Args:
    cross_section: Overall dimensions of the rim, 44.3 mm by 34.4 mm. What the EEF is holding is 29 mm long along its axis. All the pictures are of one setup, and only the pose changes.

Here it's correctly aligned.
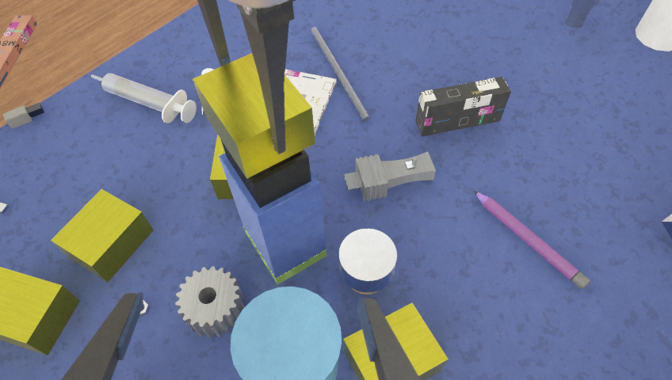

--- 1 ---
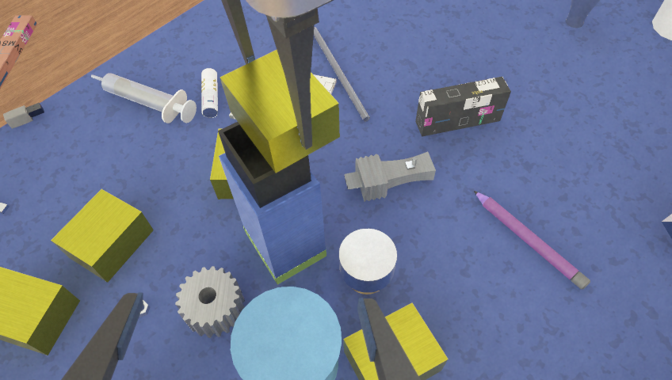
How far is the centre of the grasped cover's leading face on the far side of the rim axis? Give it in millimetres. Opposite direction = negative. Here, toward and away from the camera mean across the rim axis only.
5
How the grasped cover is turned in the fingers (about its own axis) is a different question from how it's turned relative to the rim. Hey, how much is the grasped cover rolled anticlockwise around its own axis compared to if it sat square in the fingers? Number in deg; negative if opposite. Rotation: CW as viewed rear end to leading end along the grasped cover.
2
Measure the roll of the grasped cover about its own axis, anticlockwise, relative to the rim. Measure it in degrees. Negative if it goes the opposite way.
2
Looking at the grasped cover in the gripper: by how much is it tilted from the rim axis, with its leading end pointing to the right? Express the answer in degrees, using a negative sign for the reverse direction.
1
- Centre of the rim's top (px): (262, 143)
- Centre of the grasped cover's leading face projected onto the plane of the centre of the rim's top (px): (285, 132)
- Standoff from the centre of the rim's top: 7 mm
